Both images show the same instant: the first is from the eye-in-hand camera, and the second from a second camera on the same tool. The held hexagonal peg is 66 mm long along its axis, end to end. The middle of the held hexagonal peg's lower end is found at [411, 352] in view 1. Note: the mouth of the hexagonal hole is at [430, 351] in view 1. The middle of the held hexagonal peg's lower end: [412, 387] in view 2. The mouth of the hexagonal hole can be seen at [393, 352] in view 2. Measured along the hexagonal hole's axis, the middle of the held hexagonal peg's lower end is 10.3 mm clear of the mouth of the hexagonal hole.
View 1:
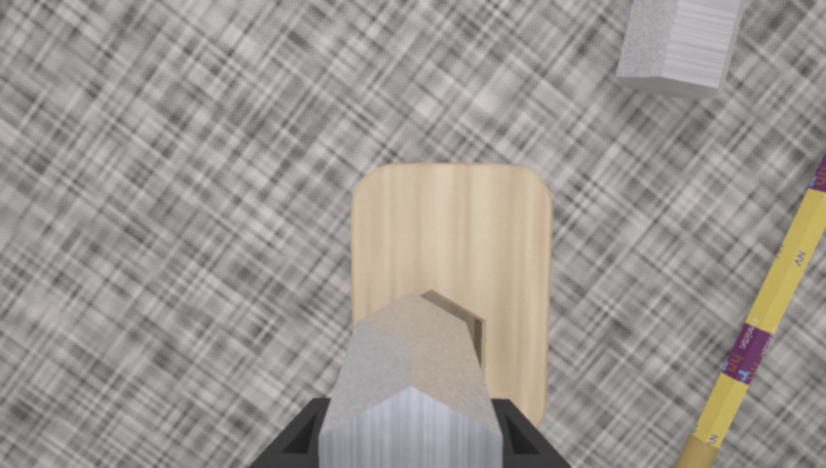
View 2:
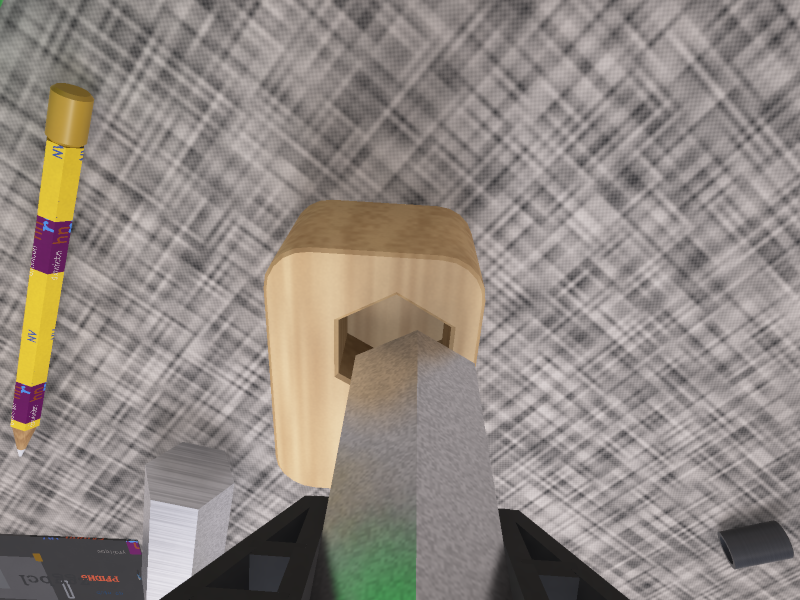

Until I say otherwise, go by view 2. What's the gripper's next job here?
Shift the held hexagonal peg 5.4 mm to the left and 3.1 mm toward the viewer. Then guide it straight in.
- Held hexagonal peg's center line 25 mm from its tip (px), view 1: [410, 388]
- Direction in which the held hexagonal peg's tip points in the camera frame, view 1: [0.00, -0.13, 0.99]
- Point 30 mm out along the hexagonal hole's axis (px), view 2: [386, 430]
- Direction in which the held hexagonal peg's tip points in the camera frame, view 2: [0.04, -0.47, 0.88]
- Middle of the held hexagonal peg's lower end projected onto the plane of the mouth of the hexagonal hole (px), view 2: [413, 363]
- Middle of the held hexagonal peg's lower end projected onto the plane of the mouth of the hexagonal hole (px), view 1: [411, 341]
